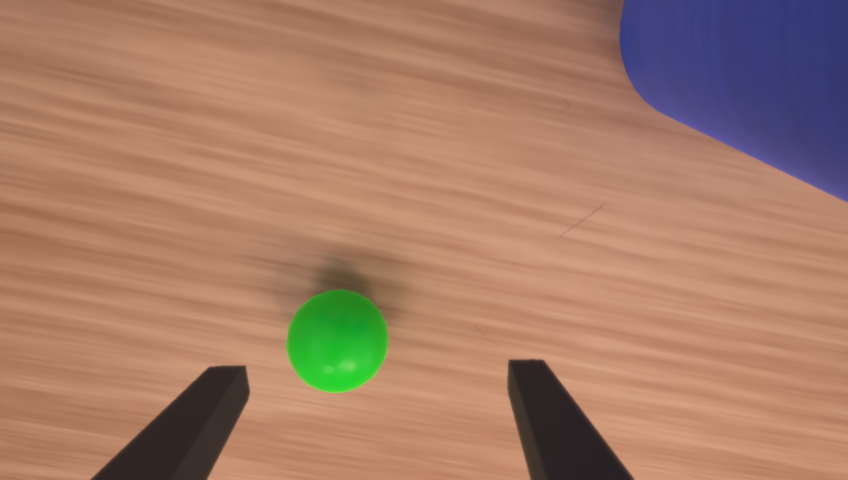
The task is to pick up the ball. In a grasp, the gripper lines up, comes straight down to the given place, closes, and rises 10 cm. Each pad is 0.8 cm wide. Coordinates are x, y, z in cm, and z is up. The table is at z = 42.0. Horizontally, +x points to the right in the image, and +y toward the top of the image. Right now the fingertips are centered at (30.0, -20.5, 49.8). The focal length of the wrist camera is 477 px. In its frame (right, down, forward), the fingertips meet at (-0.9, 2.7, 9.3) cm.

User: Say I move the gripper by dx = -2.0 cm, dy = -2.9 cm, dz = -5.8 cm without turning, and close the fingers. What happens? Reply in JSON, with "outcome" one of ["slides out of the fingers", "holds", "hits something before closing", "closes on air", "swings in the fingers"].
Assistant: {"outcome": "holds"}
